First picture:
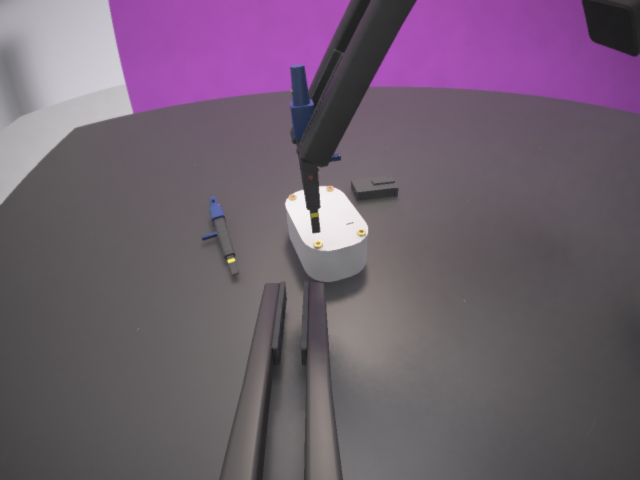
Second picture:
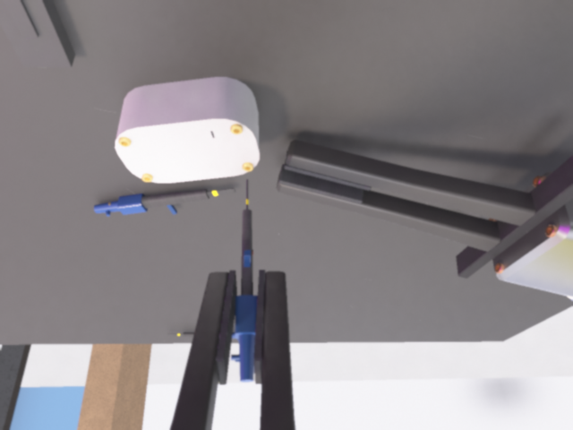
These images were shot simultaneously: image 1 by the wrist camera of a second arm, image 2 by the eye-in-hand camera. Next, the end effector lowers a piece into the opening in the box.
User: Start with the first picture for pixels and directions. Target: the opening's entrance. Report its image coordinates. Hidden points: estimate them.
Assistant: (349, 223)
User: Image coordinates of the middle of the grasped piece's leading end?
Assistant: (316, 232)
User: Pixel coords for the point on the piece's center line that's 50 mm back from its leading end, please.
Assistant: (303, 124)
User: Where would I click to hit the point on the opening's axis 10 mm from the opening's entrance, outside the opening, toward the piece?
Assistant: (350, 206)
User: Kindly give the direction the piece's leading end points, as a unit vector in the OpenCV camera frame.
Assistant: [0.07, 0.74, 0.66]
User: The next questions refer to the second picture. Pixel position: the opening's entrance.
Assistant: (212, 134)
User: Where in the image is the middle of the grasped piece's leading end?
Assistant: (247, 181)
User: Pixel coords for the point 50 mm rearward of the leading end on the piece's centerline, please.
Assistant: (246, 311)
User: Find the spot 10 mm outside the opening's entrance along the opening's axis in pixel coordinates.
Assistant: (211, 156)
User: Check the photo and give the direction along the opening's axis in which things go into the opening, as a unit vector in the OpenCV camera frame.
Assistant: [-0.05, -0.85, 0.53]
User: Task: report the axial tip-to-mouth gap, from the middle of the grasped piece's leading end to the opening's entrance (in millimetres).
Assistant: 7.4 mm
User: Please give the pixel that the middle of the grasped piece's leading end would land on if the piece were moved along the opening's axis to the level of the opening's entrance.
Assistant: (247, 166)
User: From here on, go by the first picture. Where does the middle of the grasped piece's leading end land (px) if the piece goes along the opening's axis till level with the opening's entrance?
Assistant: (317, 245)
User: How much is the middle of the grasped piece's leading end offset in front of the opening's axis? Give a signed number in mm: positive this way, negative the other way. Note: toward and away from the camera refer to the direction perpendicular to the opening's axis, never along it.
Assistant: +15.1
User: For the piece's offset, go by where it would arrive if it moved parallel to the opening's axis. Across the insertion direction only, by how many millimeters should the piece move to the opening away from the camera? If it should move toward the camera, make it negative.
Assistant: +15.1 mm
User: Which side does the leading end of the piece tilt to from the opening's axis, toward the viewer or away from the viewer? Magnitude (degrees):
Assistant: away, 0.4°
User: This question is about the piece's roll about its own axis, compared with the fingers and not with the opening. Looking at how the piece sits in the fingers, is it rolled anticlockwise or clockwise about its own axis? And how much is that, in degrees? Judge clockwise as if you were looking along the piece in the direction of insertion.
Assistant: Can't tell exactly from this view: probably between 19.0° clockwise and 11.0° anticlockwise. I'd look again from closer, or from another side.
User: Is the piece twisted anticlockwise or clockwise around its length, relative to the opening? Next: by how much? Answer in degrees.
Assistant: Hard to tell from this view: somewhere between 26.0° clockwise and 5.0° anticlockwise. A closer look or another angle would help.
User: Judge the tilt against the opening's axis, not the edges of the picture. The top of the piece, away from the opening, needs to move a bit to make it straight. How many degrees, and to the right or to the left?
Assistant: 2.7° to the right
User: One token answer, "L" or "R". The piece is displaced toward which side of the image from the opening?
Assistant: L
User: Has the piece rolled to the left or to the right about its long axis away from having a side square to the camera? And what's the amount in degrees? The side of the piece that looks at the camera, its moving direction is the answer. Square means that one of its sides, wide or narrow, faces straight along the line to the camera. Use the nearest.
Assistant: Hard to tell from this view: somewhere between 9.0° left and 39.0° right. I'd look again from closer, or from another side.
